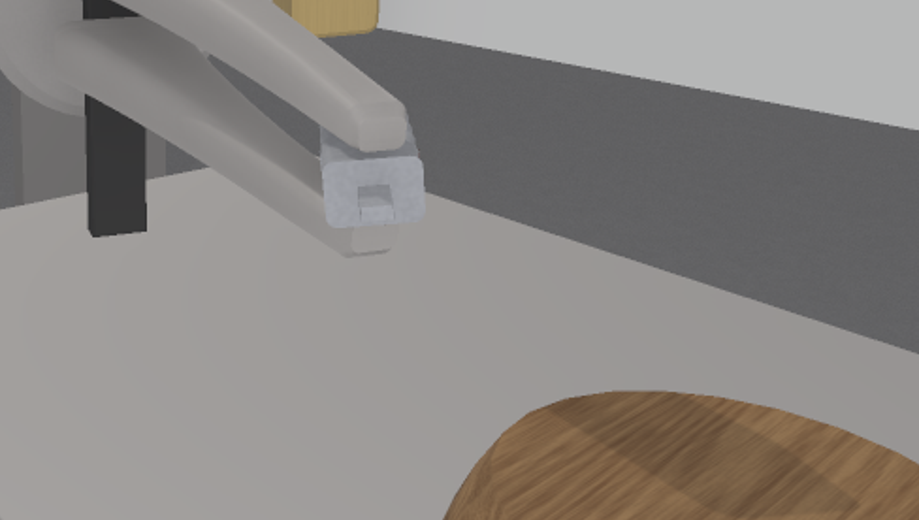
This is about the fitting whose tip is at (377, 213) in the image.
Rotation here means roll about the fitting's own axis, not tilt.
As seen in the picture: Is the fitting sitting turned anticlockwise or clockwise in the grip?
Anticlockwise
